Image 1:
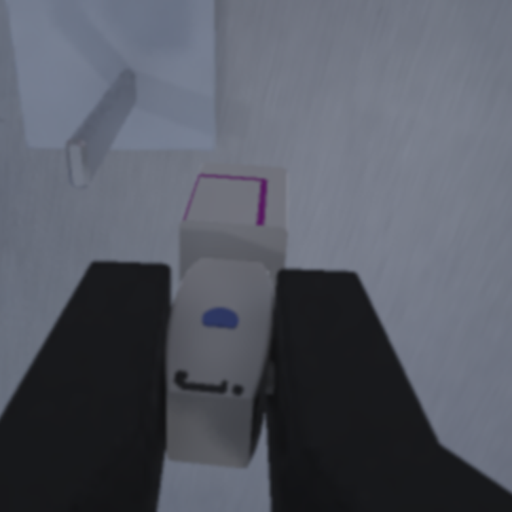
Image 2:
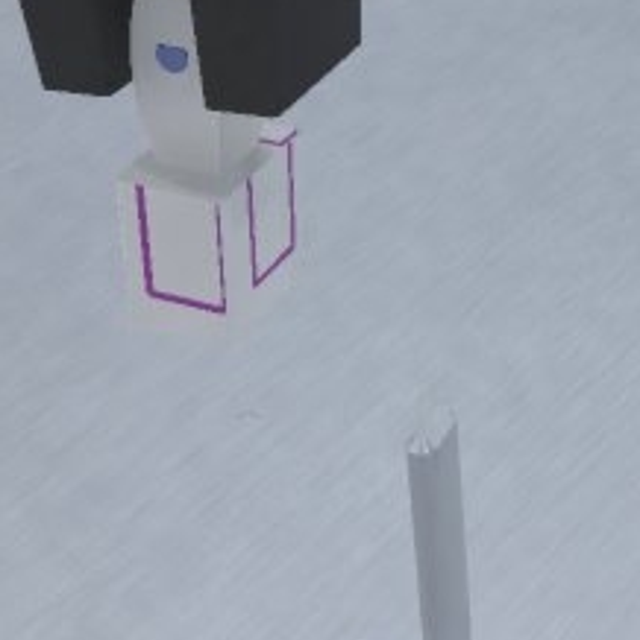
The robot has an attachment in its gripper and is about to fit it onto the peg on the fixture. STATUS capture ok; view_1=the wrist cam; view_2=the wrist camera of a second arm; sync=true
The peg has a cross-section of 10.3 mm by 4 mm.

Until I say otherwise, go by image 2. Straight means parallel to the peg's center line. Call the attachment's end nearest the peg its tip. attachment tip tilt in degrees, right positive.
-4.0
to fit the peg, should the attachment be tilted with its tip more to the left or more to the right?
right
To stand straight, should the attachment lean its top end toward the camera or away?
away
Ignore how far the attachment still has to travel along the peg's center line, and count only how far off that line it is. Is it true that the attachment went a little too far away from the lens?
Yes
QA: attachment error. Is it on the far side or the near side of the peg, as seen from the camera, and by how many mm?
Far side, 19 mm
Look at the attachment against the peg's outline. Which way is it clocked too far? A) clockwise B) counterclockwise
A
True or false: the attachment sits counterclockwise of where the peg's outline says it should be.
False.
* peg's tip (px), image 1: (76, 165)
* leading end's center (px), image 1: (241, 219)
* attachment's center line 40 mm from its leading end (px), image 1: (214, 393)
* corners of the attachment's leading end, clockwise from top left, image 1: (200, 160), (288, 166), (279, 274), (198, 267)
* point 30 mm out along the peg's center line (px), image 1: (20, 250)
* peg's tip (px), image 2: (431, 424)
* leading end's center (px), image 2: (219, 299)
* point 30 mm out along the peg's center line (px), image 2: (414, 206)
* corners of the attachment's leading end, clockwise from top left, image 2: (128, 326), (209, 250), (306, 272), (231, 352)
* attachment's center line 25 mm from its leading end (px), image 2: (206, 120)
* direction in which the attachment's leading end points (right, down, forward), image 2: [-0.01, 0.81, 0.59]
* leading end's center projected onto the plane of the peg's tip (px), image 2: (229, 366)
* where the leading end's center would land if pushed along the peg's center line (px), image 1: (240, 194)
